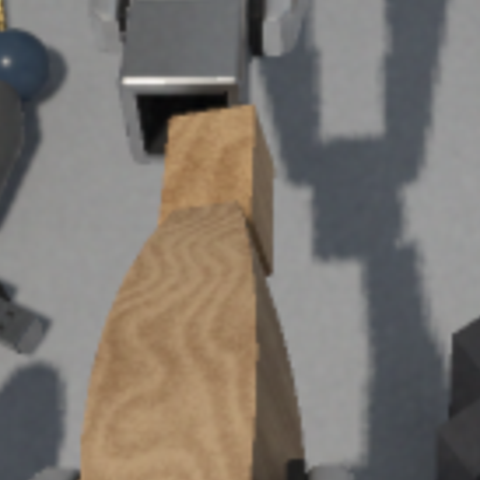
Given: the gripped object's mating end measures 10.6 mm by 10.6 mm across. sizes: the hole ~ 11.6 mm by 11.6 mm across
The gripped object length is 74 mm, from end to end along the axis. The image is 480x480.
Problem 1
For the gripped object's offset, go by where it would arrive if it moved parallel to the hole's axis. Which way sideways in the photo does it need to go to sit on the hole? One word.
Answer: left
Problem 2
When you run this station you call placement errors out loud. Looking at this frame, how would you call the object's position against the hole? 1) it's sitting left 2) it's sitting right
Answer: 2
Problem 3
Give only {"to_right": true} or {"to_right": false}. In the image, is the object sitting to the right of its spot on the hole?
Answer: {"to_right": true}
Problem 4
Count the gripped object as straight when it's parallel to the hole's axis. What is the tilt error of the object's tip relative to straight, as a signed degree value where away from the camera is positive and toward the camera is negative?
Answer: +4°
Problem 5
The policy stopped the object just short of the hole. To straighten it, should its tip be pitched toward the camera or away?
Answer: Its tip should be pitched toward the camera.
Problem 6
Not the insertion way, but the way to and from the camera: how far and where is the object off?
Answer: 2 mm too close to the camera
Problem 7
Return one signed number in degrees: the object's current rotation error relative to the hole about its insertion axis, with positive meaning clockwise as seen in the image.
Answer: -11
